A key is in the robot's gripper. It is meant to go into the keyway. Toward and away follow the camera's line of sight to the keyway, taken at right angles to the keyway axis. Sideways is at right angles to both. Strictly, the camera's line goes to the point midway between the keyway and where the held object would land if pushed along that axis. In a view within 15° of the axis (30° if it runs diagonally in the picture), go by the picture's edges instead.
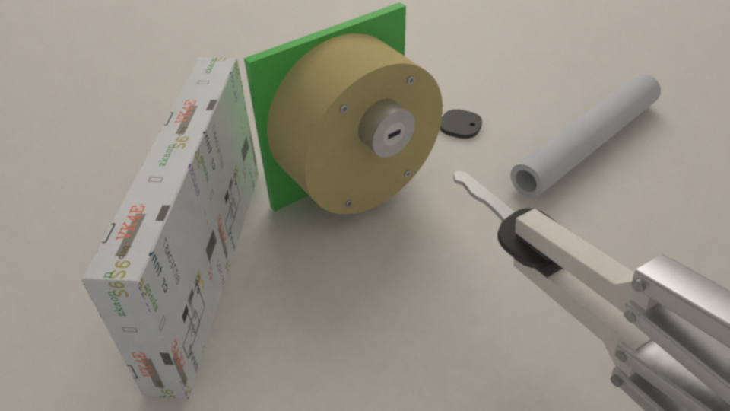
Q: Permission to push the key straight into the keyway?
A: Not yet. Swing the key's tail end 9 deg toward the viewer, pivoting on its tip. Move the key 3.1 mm toward the bottom of the picture and 2.9 mm toward the viewer. Then push it straight in.

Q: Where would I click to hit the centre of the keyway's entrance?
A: (394, 134)

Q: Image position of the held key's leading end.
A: (455, 173)

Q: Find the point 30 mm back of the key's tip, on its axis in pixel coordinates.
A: (504, 214)

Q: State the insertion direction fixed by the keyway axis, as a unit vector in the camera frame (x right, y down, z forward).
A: [-0.58, -0.55, 0.60]

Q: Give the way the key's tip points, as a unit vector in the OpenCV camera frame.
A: [-0.65, -0.61, 0.46]

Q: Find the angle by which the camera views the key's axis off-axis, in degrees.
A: 67 deg

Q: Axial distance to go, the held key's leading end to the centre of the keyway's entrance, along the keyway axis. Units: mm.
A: 40.6 mm

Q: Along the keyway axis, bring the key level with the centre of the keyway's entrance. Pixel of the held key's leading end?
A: (400, 131)
